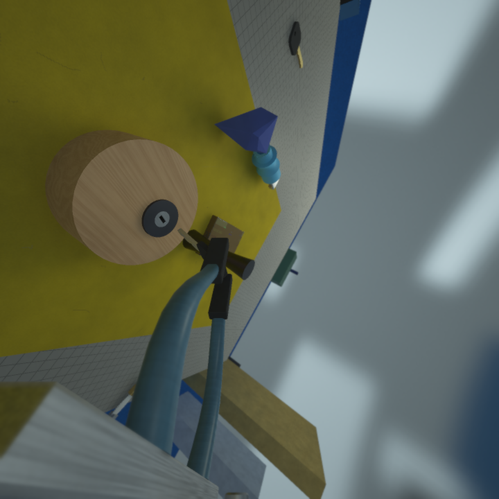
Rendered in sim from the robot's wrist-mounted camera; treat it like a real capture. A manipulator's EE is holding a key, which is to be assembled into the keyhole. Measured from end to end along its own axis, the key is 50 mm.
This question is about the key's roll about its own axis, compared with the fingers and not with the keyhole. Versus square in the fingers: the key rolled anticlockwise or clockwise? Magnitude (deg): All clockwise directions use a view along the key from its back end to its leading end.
Hard to tell from this view: somewhere between 9° anticlockwise and 41° anticlockwise. A closer look or another angle would help.
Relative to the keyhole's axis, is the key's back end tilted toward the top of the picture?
No
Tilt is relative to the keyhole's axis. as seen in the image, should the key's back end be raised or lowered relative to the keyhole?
it should be raised.
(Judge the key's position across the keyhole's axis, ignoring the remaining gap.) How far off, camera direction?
2.1 mm too far from the camera.
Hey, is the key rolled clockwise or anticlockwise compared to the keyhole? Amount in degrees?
Unclear from this view: somewhere between 10° clockwise and 23° anticlockwise. I'd look again from closer, or from another side.
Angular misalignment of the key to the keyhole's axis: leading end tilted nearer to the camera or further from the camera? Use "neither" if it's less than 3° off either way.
neither
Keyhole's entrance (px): x=162, y=219
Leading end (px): x=179, y=230
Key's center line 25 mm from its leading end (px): x=200, y=249
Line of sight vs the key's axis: 47°
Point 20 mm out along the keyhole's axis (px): x=180, y=228
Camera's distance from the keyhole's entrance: 16.3 cm
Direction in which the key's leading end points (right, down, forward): [-0.73, -0.55, 0.39]
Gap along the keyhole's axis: 17.4 mm
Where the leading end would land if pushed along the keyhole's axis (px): x=163, y=221
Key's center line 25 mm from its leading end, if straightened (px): x=204, y=243
